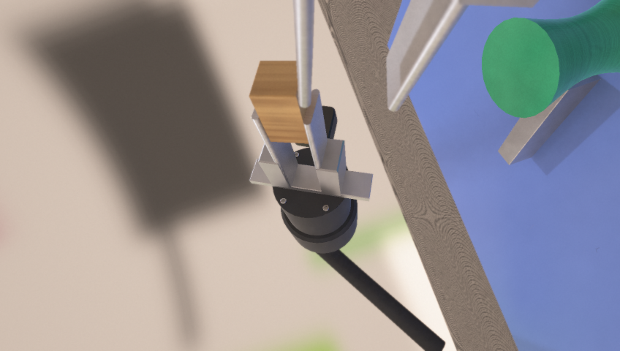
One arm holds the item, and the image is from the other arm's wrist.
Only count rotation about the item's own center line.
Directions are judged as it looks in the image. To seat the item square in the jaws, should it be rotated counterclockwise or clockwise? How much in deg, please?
Clockwise, 4 degrees
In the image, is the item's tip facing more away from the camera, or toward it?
Toward
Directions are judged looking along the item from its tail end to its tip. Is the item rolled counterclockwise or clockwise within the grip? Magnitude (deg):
Clockwise, 4 degrees
